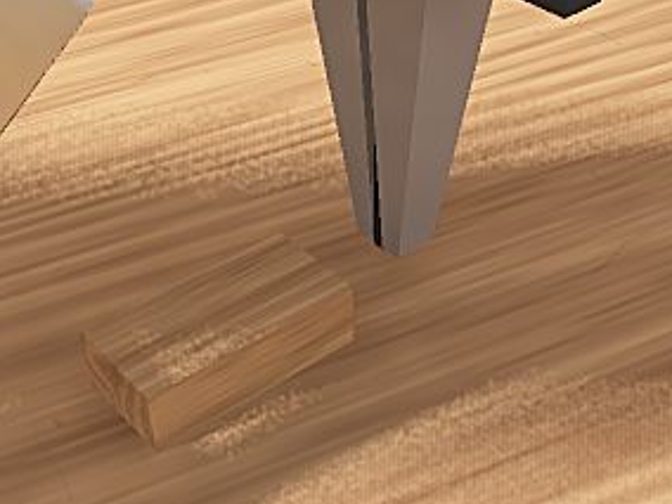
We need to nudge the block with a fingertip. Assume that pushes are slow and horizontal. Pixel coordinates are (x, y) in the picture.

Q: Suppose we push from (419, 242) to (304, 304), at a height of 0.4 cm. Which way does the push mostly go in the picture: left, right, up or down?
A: left

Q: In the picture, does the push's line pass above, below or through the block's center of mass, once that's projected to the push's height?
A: Through it

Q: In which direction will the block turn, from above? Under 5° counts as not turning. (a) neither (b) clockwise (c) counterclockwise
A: a
